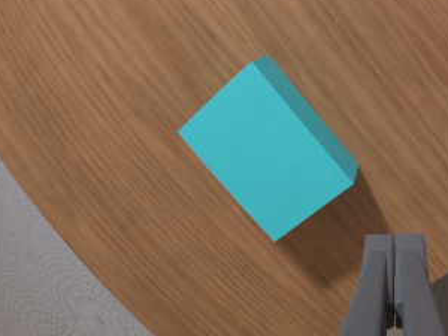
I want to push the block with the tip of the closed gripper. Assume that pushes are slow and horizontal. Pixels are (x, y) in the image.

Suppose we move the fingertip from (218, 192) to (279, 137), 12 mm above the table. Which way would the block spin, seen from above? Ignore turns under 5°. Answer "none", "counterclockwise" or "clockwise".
none
